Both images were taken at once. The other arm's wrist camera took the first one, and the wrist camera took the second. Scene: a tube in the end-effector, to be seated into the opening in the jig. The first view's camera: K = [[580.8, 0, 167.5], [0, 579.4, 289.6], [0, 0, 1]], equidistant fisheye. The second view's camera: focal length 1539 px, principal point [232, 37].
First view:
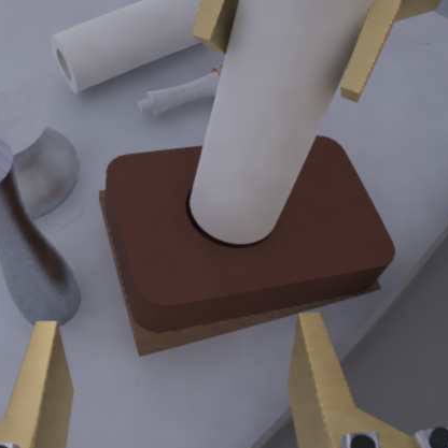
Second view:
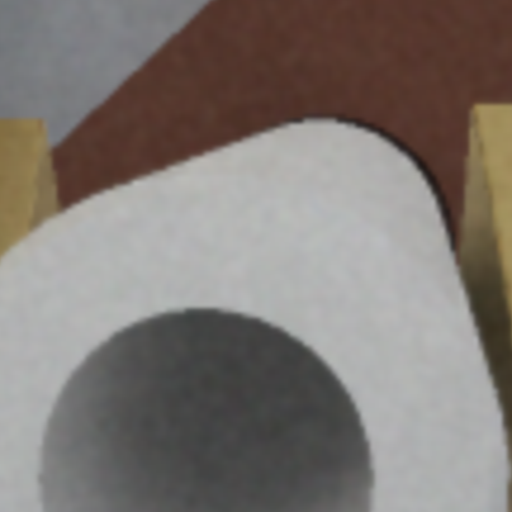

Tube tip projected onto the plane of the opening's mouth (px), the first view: [232, 210]
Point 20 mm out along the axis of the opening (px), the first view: [243, 175]
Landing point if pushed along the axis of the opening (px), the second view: [319, 244]
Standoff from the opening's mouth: 0.0023 m
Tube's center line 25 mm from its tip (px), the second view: [307, 268]
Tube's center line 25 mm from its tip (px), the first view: [249, 162]
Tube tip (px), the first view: [234, 206]
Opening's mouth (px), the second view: [325, 244]

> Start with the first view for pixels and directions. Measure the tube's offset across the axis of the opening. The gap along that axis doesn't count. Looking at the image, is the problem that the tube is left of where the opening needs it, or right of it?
It's right of it.

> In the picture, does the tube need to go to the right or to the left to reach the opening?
It needs to go to the left.
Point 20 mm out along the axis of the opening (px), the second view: [317, 261]
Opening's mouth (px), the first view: [231, 209]
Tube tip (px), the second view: [319, 245]
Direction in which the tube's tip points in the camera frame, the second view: [0.11, 0.03, 0.99]
